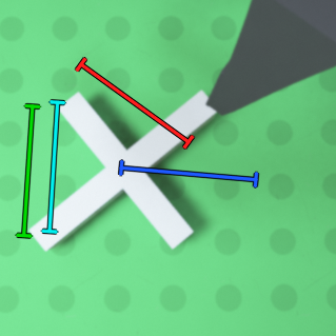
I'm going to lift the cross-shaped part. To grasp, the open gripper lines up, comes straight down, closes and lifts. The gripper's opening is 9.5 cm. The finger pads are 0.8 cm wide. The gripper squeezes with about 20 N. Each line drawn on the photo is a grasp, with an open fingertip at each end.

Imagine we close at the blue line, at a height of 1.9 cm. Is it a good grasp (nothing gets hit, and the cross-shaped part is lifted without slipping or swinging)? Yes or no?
No
